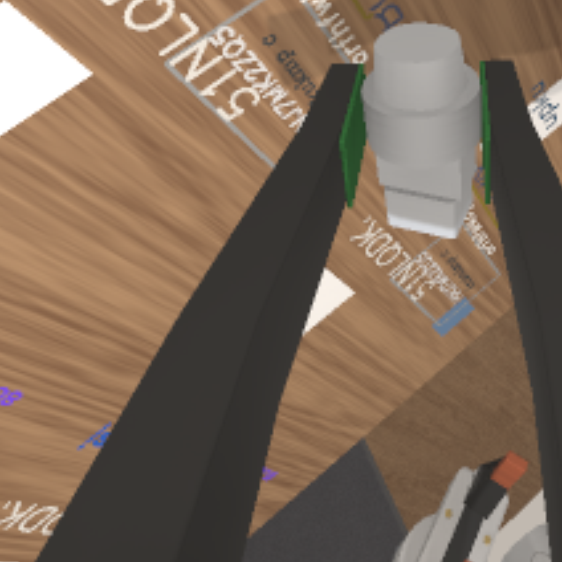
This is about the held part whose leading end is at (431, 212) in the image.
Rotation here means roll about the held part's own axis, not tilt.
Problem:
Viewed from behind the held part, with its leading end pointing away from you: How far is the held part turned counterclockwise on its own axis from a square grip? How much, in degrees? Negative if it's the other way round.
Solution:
-19
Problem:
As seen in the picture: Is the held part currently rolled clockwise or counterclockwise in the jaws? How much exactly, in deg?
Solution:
19 deg clockwise
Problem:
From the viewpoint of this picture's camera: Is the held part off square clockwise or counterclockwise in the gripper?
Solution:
clockwise
